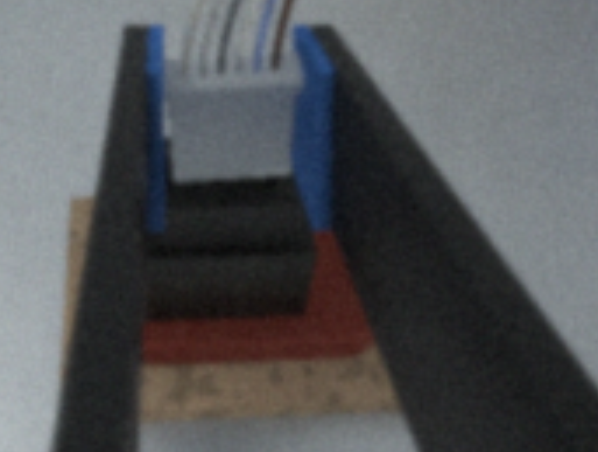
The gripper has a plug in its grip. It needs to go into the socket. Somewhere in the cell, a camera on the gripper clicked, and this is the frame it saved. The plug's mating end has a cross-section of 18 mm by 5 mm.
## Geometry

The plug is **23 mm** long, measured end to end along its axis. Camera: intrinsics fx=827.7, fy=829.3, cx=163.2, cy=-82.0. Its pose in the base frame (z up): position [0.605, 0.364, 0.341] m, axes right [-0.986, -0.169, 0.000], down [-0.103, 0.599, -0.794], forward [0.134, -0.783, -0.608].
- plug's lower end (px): [230, 165]
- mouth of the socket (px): [218, 169]
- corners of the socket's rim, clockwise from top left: [159, 156], [274, 153], [279, 183], [160, 187]
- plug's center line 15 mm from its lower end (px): [230, 107]
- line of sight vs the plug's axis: 32°
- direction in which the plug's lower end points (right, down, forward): [0.05, 0.75, 0.65]
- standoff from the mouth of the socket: 1.6 mm
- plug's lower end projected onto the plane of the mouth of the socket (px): [229, 171]

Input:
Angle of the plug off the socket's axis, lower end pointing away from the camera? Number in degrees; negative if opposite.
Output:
4

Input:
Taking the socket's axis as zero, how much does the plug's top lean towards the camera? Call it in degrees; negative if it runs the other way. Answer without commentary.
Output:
4

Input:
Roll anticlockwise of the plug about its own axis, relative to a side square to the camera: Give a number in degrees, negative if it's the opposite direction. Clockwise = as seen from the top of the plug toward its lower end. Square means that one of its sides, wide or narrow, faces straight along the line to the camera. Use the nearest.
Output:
6

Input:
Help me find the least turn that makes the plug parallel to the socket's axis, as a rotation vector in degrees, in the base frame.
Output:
[4, -2, 0]

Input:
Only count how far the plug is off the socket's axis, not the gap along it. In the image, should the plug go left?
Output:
Yes

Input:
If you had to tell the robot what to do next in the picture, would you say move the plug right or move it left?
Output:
I'd say move it left.

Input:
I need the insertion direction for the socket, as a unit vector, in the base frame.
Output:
[0.00, 0.00, -1.00]

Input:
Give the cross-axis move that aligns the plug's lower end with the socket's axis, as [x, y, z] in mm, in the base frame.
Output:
[1.7, 0.0, 0.0]

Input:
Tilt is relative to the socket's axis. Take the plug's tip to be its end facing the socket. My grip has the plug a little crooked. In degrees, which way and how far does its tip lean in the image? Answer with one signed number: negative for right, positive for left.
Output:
-3°

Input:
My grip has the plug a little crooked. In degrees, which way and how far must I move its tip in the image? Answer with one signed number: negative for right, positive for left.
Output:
3°

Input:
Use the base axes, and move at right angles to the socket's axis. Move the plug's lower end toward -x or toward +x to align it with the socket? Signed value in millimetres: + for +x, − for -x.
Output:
1.7

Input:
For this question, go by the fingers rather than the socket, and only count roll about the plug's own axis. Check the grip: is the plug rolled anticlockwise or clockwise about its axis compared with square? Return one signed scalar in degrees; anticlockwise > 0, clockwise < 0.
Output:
2

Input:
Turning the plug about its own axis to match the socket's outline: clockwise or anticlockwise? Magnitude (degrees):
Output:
0°
